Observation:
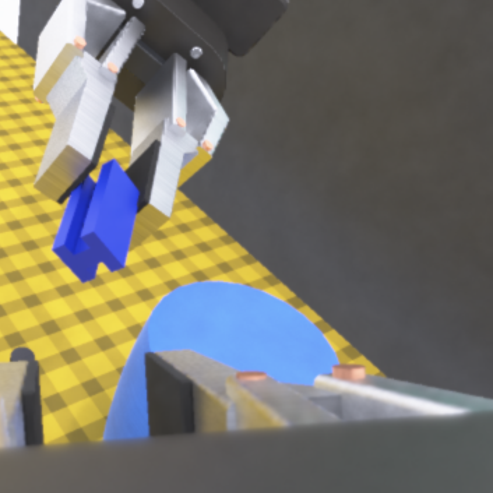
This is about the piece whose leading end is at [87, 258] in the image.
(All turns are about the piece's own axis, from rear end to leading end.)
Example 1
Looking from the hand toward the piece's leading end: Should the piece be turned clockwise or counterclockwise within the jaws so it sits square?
Clockwise
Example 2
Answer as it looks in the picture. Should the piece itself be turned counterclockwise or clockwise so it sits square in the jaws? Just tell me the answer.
Counterclockwise
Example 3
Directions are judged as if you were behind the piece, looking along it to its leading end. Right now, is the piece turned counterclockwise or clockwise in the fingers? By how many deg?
Counterclockwise, 18°
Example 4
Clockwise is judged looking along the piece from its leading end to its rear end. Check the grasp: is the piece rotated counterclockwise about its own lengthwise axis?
No
